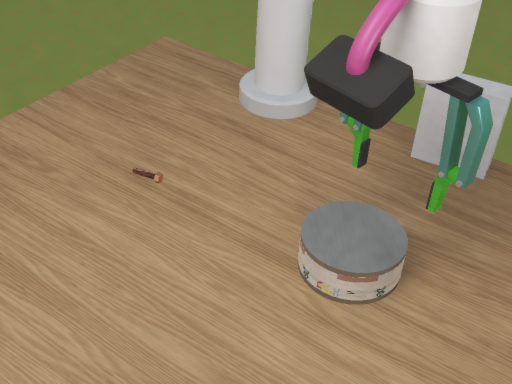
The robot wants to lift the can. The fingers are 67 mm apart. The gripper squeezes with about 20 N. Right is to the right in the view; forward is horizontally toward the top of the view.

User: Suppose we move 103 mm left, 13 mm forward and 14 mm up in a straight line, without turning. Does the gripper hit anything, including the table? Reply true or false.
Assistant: false
